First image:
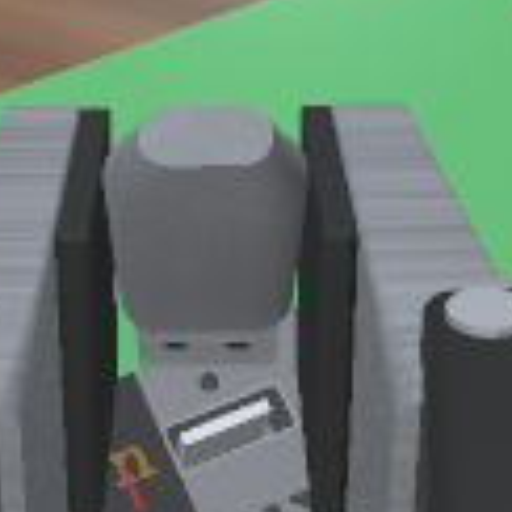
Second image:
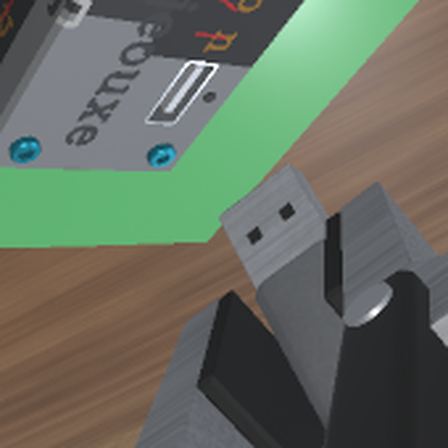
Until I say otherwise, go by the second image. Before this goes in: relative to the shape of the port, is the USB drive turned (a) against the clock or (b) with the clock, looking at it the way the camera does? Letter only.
b

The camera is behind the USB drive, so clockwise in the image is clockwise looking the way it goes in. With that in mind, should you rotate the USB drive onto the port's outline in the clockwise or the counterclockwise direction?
Rotate it in the counterclockwise direction.

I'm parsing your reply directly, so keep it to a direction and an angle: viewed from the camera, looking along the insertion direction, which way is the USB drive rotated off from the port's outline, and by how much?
clockwise 24°

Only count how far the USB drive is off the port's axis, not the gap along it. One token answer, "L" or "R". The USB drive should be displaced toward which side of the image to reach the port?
L

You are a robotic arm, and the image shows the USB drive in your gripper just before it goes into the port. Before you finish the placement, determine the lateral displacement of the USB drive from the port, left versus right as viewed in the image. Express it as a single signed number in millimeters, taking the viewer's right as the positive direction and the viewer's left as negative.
+3.5 mm

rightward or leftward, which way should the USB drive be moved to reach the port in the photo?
leftward

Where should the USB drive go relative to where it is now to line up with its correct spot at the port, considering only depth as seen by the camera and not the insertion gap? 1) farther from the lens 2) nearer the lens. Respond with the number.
2

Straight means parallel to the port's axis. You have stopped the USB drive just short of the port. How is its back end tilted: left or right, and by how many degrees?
Right, 2°
